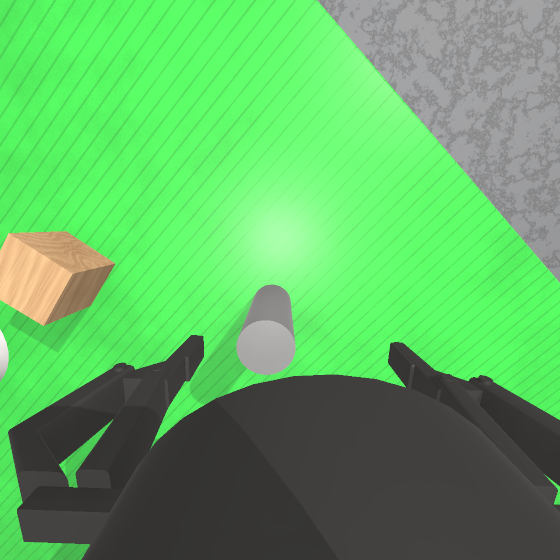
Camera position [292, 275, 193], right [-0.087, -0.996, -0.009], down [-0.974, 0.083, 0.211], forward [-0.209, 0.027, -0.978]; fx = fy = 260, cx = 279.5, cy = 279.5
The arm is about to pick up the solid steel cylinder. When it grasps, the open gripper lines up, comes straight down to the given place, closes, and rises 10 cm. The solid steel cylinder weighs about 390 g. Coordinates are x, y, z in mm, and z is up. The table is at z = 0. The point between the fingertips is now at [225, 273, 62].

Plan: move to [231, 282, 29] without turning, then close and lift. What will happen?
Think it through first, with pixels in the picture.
Open fingertips: [203, 315] and [354, 320]
Their height above the table: 29 mm
Way in: clear.
The fingers overlap it by 46 mm from their tips.
Width at the pads: 28 mm
Once gripped, the pads press on it head-on.
Weight: about 390 g
Center of mass: [269, 320], 1 mm horizontally from the middle of where it's gripped
The pads can hold that.
Answer: It's held firmly, and lifts cleanly.

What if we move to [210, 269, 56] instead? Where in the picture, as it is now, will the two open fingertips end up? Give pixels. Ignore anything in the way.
[217, 364] and [391, 371]

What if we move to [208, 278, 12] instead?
[220, 336] and [355, 341]

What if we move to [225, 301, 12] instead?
[187, 317] and [324, 322]

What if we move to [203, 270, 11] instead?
[232, 342] and [366, 346]

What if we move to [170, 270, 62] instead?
[222, 431] and [393, 437]

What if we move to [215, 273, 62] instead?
[206, 362] and [388, 368]
